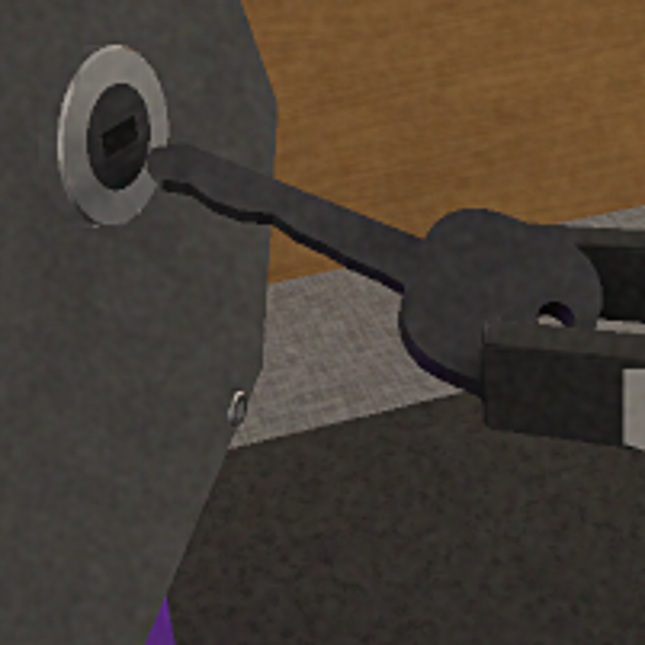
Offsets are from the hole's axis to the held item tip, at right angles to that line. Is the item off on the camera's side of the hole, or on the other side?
the other side
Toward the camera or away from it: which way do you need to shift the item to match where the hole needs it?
Toward
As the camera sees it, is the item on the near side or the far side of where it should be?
the far side
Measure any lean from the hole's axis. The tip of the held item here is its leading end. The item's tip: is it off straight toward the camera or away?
Toward, by 13°.
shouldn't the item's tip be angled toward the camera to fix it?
no
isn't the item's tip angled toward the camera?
yes
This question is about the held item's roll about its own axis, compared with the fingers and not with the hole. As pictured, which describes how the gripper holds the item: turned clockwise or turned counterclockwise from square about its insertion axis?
It's held turned counterclockwise from square.
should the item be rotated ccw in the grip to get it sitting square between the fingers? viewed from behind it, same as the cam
no
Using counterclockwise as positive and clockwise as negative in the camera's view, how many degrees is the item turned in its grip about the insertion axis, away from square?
+30°
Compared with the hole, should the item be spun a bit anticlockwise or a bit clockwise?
clockwise
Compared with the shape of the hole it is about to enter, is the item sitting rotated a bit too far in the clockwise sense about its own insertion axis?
No
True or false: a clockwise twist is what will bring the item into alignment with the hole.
True
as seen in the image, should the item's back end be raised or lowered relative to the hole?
it should be raised.
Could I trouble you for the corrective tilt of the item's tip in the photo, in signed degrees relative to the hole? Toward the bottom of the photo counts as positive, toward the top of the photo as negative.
+18°
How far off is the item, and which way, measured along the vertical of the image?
2 mm toward the bottom
